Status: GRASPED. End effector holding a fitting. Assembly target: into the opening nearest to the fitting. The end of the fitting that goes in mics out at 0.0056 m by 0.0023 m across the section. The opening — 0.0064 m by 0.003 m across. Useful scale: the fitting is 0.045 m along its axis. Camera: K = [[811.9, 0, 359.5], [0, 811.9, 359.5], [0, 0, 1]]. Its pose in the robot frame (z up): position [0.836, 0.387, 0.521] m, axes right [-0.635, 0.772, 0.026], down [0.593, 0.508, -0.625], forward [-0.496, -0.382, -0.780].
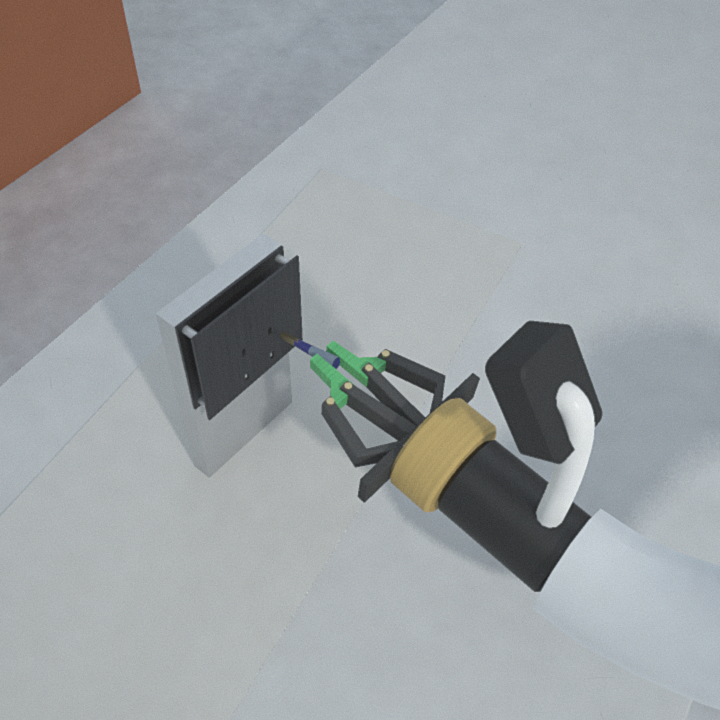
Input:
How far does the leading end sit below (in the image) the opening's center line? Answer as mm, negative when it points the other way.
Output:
-2.2
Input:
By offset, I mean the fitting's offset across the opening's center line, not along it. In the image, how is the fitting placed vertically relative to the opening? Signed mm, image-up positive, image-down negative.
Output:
+2.2 mm
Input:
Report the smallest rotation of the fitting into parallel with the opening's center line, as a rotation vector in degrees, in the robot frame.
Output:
[-7, 0, -2]
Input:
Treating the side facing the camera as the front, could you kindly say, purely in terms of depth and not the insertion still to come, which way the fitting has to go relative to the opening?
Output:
Toward the back
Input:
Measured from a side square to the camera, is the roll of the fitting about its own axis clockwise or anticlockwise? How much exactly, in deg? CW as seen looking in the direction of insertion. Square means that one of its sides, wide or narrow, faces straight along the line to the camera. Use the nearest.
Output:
Hard to tell from this view: probably between 47° clockwise and 6° anticlockwise. I'd look again from closer, or from another side.
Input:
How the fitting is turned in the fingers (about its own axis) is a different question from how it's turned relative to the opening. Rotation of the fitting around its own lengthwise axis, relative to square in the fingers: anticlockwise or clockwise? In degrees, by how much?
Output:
Can't tell exactly from this view: somewhere between 26° clockwise and 26° anticlockwise. A closer look or another angle would help.
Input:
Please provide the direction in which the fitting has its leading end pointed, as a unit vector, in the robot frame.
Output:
[0.03, -0.99, -0.12]
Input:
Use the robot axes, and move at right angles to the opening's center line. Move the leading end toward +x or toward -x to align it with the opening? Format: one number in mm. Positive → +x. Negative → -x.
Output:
-0.9
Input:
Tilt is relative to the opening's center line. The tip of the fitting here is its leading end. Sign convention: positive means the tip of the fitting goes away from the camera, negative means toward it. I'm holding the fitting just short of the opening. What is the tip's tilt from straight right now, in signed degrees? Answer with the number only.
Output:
5
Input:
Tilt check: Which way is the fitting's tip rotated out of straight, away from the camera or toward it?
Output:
The tip is rotated 5° away from the camera.
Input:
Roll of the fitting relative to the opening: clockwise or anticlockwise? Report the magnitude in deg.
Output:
Hard to tell from this view: probably between 37° clockwise and 16° anticlockwise. I'd look again from closer, or from another side.
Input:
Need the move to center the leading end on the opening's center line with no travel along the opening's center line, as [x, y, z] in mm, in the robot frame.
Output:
[-0.9, 0.0, -5.7]
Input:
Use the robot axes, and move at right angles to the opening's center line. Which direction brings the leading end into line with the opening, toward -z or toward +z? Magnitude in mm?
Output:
-z, 5.7 mm
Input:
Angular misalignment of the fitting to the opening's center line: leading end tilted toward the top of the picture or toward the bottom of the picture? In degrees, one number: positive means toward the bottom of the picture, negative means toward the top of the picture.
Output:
5
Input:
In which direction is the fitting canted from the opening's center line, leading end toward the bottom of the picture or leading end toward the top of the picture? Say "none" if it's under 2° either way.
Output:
Down
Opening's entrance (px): (269, 331)
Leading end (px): (280, 334)
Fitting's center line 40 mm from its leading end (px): (329, 360)
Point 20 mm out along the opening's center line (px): (292, 346)
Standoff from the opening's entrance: 10.8 mm
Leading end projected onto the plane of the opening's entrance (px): (268, 325)
